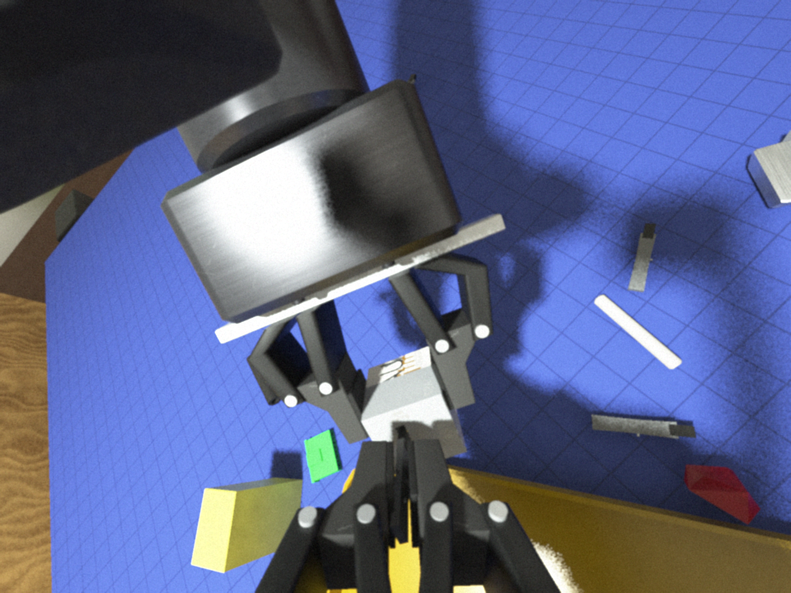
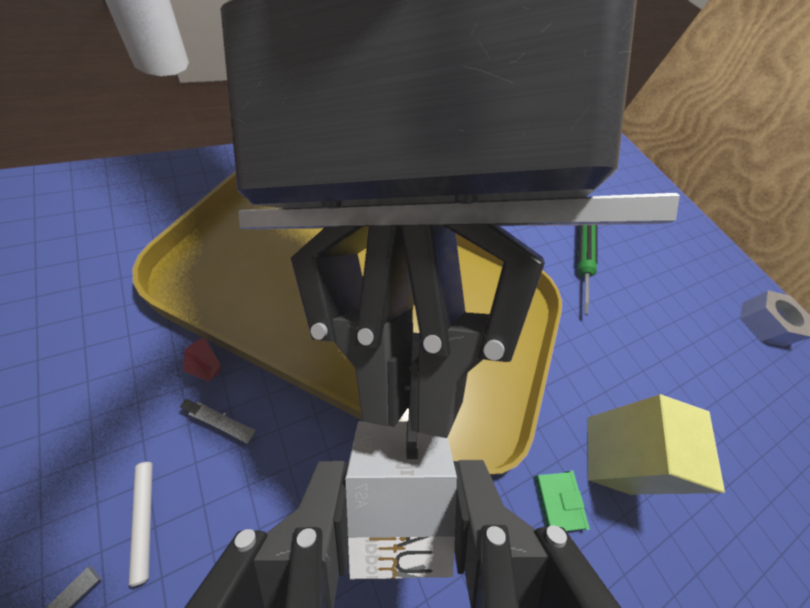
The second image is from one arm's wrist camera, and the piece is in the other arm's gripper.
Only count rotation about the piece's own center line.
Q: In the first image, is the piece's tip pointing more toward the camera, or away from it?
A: Away
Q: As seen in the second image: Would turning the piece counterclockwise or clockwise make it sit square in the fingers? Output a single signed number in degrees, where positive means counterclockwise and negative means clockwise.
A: -21
